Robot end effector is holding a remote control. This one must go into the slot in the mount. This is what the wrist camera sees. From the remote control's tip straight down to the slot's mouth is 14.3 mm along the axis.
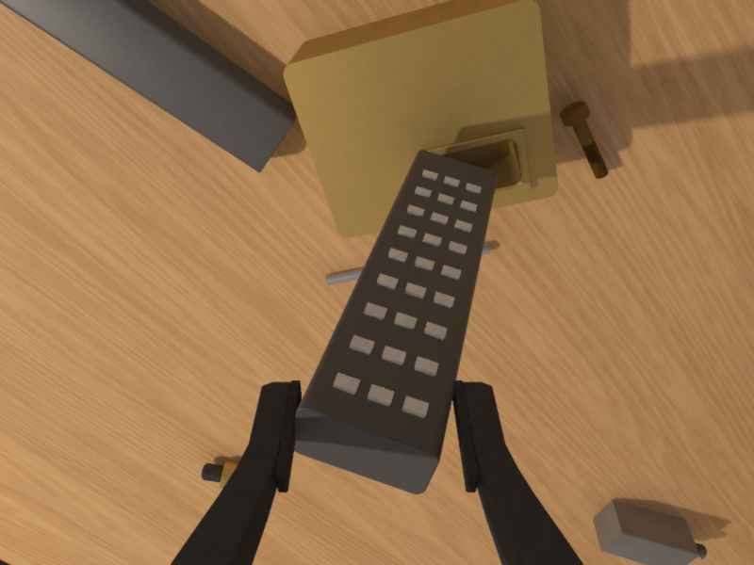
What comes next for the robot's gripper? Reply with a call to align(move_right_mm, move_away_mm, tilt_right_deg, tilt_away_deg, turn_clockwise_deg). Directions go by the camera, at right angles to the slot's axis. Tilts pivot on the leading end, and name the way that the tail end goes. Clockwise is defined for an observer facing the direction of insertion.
align(9.3, 5.2, 11, 0, -27)
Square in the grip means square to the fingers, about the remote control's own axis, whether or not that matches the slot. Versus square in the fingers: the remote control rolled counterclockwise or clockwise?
clockwise
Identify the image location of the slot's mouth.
(476, 171)
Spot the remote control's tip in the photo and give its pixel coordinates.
(452, 179)
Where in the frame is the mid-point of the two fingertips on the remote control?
(376, 388)
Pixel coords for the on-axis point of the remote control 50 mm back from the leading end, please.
(426, 256)
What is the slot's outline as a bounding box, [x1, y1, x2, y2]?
[429, 139, 522, 202]
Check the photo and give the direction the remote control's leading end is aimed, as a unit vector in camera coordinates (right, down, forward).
[0.25, -0.60, 0.76]
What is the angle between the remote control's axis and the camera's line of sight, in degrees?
29°
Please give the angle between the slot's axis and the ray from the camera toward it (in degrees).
25°
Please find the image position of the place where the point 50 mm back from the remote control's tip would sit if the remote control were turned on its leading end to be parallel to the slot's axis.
(459, 252)
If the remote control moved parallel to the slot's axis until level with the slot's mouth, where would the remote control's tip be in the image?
(450, 163)
